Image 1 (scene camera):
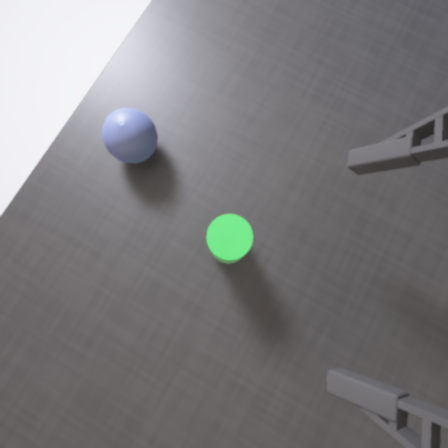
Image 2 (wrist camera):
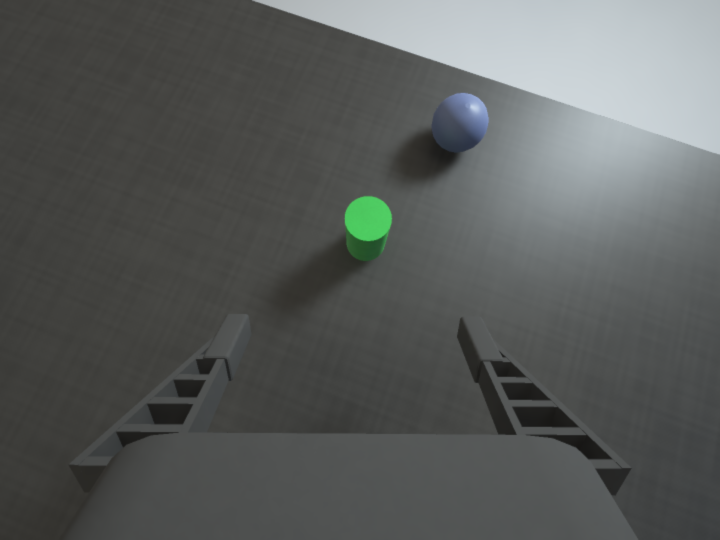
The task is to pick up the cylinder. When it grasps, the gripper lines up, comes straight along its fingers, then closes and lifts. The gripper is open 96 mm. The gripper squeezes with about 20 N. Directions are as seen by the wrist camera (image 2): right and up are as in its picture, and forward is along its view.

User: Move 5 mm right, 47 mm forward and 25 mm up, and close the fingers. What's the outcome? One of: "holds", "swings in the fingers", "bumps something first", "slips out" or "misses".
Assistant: misses

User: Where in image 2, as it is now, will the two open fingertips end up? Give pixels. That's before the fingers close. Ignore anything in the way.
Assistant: [283, 270] and [445, 272]

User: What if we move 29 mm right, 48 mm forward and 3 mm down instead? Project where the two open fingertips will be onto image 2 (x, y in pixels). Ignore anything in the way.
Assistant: [323, 317] and [484, 318]

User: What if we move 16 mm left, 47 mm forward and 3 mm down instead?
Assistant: [248, 317] and [410, 319]
